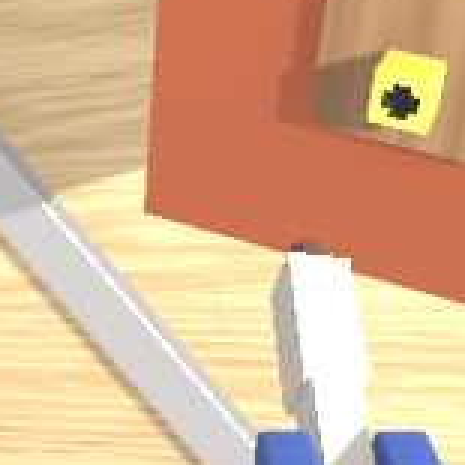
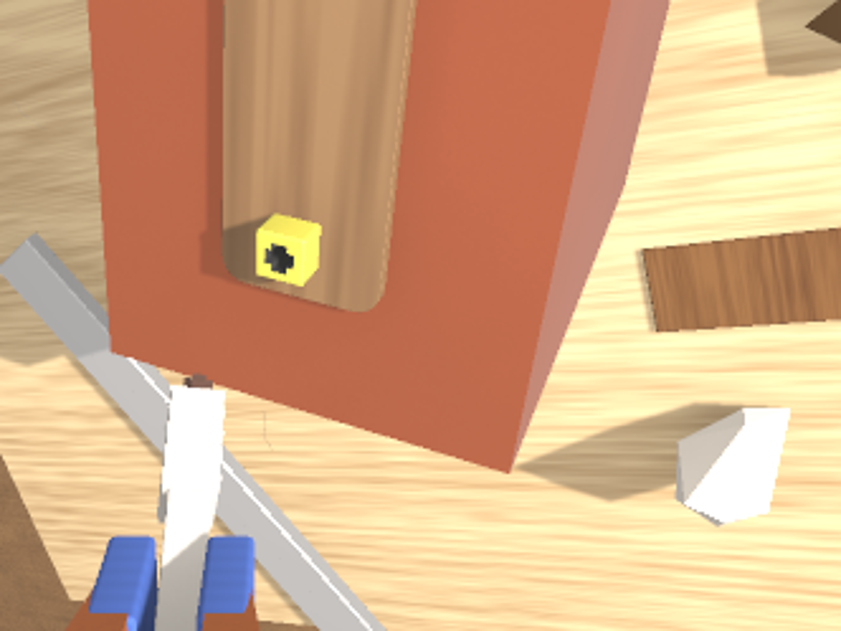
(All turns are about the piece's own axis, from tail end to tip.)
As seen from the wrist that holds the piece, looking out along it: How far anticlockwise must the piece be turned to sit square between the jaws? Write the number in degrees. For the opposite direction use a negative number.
9
